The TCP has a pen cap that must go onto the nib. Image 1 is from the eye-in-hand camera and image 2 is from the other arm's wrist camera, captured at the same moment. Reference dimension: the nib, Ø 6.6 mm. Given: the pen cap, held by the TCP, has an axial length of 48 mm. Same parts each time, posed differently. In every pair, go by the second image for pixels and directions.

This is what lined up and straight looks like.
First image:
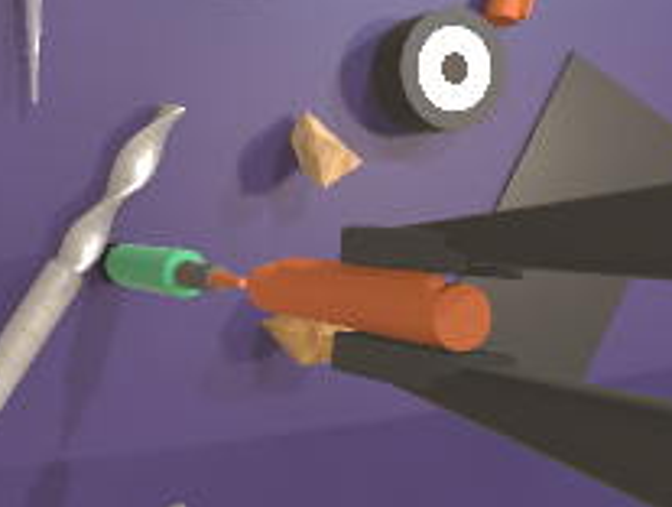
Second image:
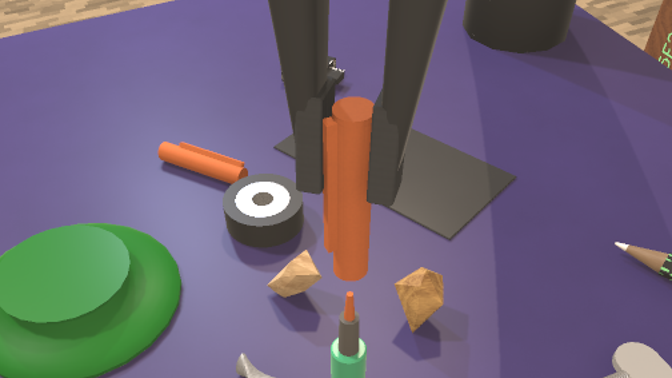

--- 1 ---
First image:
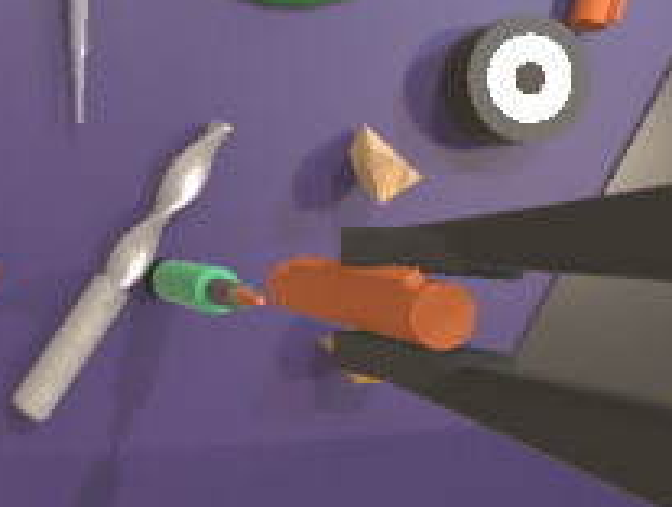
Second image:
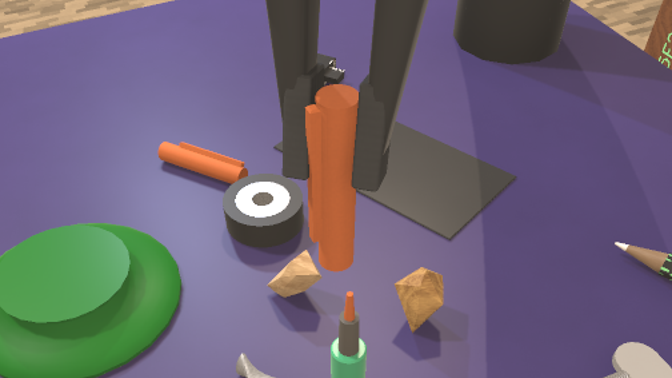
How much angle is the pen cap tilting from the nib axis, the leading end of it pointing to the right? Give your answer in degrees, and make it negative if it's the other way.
-1
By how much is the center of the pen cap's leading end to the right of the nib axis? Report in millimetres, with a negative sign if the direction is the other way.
-4
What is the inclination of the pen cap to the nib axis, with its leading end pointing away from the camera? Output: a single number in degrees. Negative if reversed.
0
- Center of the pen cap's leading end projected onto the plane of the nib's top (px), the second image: [336, 289]

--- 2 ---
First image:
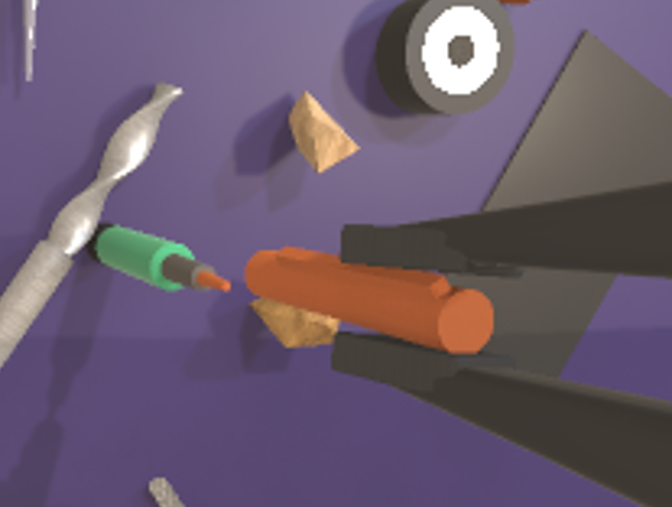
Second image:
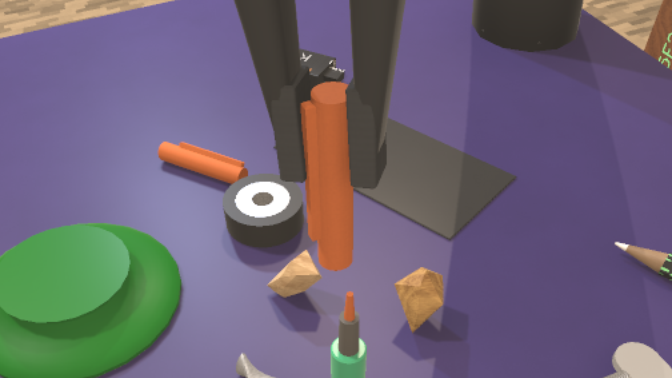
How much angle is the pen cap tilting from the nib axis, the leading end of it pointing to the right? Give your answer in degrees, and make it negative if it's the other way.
1
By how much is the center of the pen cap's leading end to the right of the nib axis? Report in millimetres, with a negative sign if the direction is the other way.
-4
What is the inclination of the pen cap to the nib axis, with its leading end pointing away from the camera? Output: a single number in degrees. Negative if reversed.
-2
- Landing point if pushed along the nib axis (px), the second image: [335, 286]
